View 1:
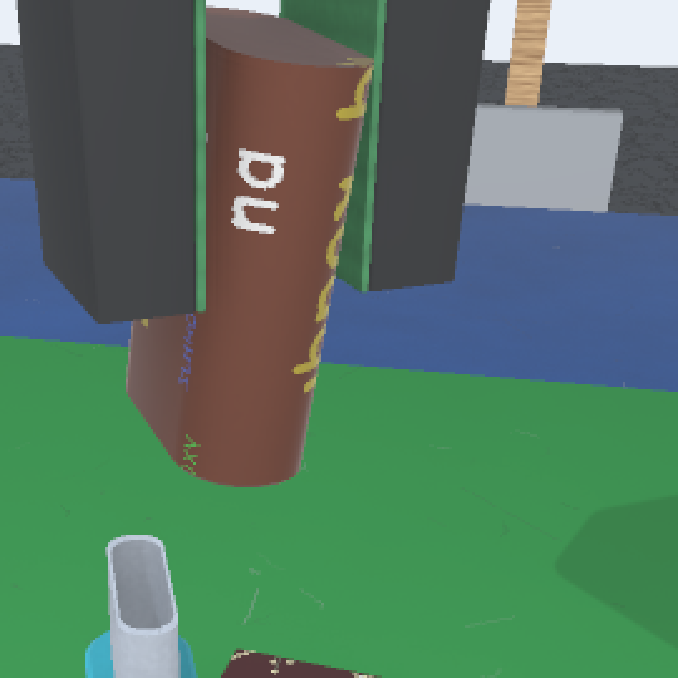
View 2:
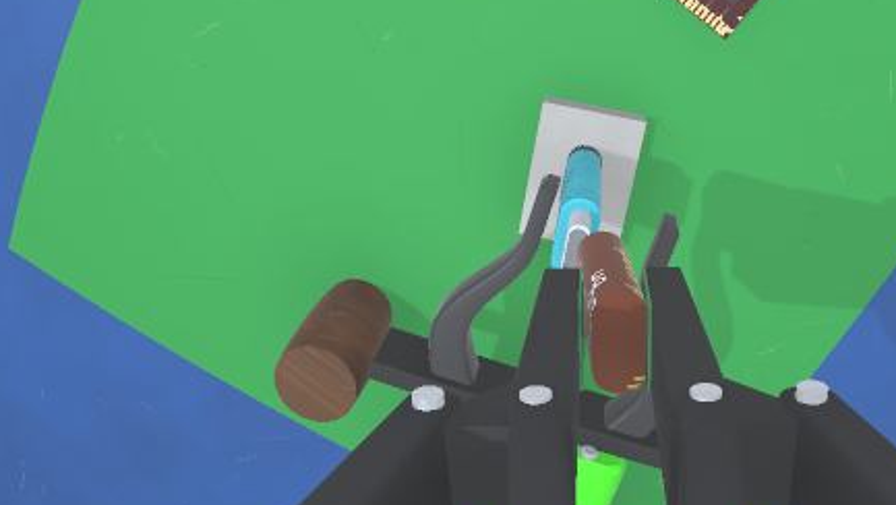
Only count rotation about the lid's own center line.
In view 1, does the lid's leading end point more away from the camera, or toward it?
away
